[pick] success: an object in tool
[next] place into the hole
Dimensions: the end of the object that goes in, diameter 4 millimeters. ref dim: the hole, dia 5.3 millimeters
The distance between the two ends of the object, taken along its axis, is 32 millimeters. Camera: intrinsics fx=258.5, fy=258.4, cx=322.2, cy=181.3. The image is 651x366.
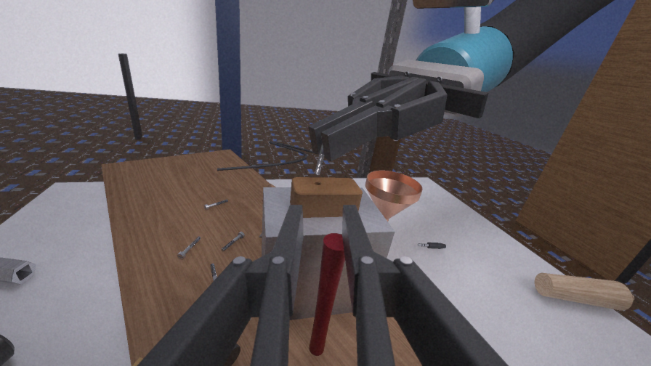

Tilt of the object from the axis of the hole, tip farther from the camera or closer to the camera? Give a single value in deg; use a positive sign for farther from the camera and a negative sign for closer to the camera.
-5
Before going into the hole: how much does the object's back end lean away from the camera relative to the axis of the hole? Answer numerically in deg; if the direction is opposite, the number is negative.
5
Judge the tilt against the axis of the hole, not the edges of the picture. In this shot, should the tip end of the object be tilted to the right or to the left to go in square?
It should be tilted to the right.
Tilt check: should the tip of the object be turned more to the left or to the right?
right
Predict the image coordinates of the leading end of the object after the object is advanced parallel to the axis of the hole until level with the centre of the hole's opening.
(316, 183)
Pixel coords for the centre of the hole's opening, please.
(317, 183)
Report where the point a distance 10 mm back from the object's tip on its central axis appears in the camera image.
(320, 162)
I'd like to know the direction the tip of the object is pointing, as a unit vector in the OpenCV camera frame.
[-0.23, 0.91, 0.35]
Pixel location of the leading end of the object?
(317, 173)
